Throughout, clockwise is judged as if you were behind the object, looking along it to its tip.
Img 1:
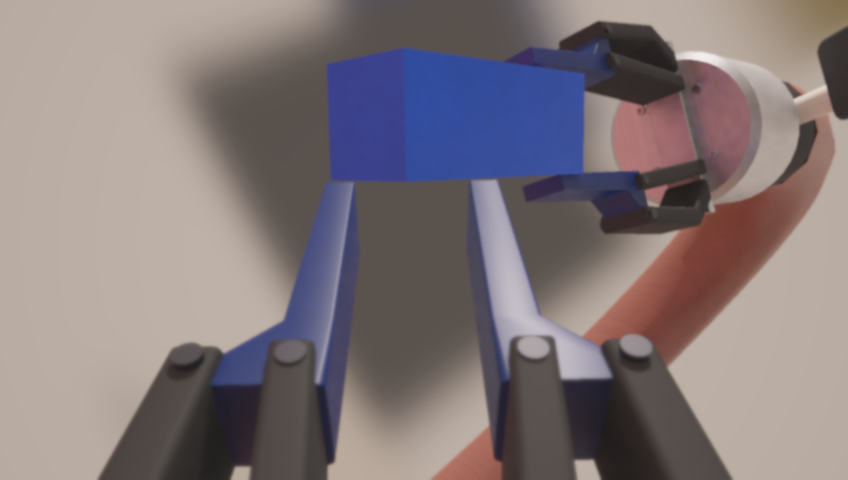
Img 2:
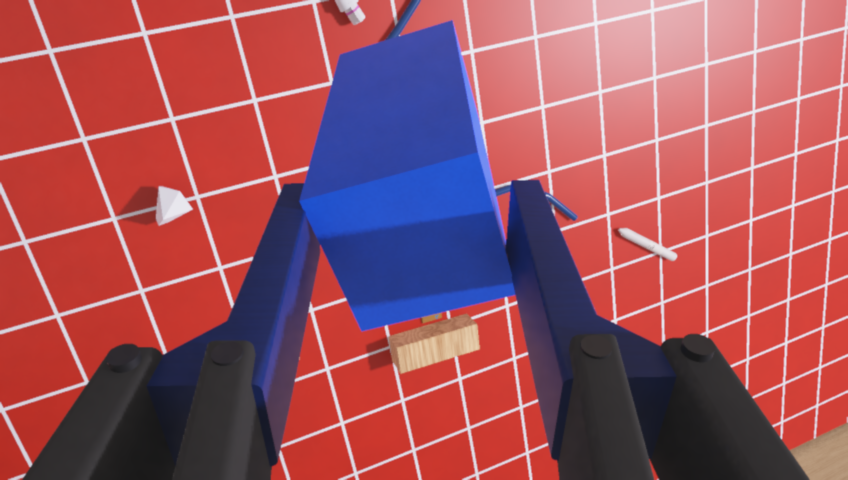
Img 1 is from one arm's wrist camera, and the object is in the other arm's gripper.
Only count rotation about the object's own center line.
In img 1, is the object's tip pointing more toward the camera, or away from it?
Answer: Toward
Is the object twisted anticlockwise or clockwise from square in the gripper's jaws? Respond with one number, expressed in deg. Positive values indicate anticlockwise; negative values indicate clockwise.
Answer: 16
